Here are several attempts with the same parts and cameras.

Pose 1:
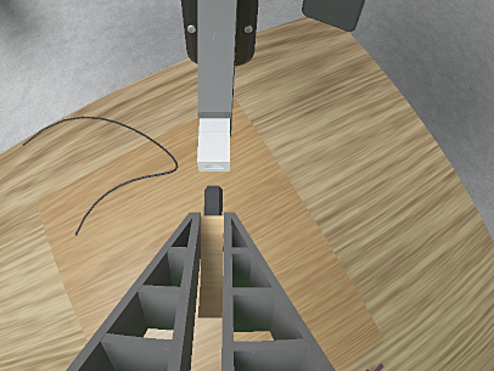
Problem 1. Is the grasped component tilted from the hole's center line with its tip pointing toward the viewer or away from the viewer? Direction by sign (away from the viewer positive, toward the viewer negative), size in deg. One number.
0
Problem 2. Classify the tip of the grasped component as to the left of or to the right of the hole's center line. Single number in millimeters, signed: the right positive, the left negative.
0
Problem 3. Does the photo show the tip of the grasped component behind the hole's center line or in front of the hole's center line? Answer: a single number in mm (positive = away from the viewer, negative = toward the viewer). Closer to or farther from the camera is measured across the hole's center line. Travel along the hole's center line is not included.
0
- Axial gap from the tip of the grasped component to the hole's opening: 7 mm

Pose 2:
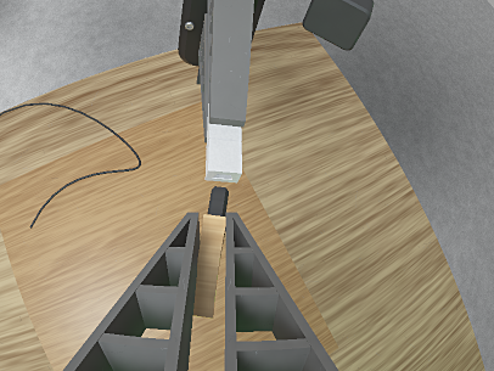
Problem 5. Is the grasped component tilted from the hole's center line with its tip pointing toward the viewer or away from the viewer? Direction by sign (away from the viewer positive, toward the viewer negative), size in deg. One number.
+3
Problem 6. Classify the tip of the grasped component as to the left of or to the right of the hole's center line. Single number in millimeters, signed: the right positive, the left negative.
-1
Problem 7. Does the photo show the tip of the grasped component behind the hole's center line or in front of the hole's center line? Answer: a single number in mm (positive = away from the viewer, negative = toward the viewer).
+4
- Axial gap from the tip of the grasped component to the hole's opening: 2 mm

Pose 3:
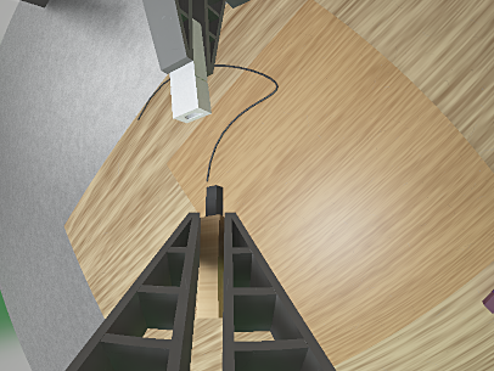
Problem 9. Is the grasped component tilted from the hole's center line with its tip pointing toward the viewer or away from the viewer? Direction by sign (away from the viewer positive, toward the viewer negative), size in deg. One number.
+14
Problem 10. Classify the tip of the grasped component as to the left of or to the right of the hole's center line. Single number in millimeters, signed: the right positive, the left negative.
+4
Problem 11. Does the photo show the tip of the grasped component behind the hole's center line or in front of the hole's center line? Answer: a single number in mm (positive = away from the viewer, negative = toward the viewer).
+5
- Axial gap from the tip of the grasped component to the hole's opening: 24 mm

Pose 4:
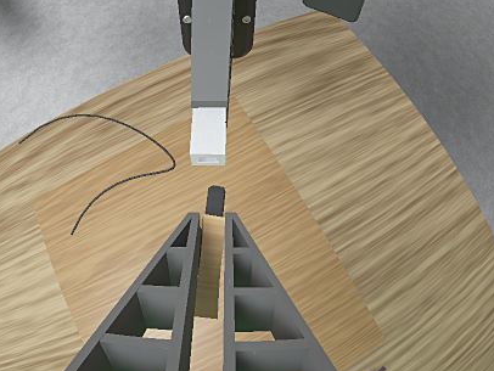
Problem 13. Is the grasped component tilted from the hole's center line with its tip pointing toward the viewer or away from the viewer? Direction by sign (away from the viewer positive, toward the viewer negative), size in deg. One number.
0
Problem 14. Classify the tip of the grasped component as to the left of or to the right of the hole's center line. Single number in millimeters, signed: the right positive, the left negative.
+3
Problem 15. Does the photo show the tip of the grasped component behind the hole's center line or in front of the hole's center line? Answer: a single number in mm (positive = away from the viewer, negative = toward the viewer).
+8
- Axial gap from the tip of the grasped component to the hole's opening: 6 mm

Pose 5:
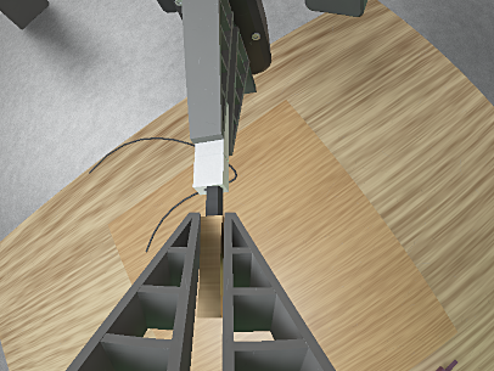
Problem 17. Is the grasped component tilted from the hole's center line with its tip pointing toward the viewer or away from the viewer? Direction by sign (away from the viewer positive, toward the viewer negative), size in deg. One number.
0
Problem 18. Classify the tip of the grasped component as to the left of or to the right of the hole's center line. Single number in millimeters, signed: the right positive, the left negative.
+1
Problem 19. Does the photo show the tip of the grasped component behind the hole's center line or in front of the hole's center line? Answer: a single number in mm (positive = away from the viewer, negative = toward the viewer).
-7
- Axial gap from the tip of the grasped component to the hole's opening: 2 mm

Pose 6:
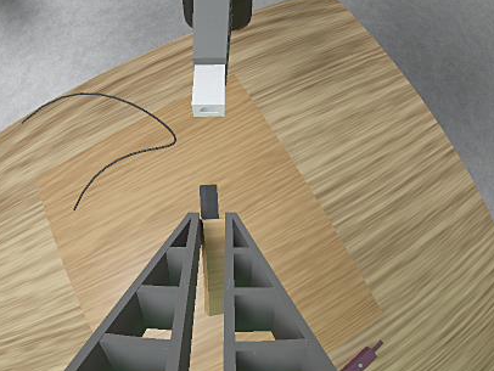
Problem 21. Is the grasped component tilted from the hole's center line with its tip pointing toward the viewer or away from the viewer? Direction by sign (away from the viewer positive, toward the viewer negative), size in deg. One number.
-20
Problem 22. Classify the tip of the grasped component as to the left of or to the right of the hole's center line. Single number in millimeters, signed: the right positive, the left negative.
+1
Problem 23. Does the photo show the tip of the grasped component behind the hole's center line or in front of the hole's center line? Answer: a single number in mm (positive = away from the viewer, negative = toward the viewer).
+3
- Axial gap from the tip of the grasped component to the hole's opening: 25 mm

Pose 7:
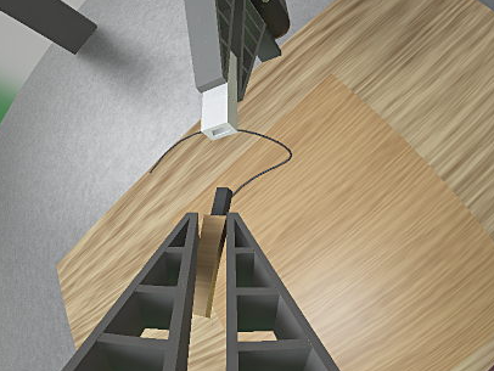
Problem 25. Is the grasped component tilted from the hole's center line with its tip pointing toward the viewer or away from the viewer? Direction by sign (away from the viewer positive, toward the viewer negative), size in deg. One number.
+4
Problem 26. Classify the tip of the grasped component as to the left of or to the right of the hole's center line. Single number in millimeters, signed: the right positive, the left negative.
+2
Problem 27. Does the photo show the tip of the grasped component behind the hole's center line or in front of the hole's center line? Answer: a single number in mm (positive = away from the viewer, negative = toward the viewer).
+3
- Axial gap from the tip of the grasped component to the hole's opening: 20 mm

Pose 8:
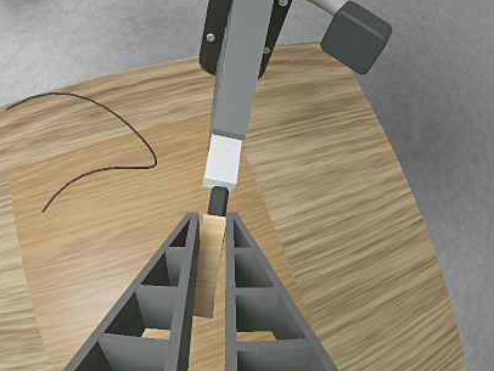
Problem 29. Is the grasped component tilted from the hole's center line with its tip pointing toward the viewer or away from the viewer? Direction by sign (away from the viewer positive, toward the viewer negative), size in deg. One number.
0
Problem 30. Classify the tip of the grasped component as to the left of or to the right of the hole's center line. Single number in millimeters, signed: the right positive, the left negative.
+1
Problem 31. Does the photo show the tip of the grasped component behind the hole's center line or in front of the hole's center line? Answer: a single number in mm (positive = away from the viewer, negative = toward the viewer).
-4
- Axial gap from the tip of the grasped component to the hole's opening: 3 mm
